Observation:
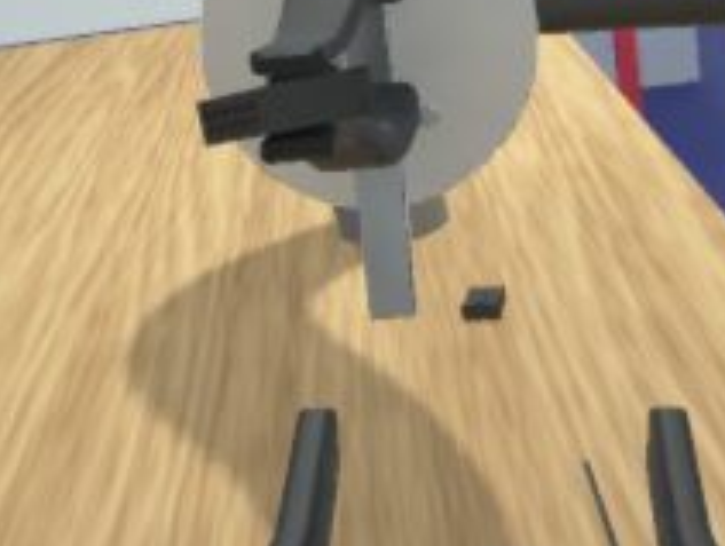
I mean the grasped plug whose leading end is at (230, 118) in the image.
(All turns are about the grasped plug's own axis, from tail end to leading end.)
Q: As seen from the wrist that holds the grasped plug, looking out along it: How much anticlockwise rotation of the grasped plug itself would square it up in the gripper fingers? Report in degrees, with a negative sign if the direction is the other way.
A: 9

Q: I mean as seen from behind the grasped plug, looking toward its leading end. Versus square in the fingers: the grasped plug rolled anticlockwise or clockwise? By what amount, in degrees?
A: Clockwise, 9°
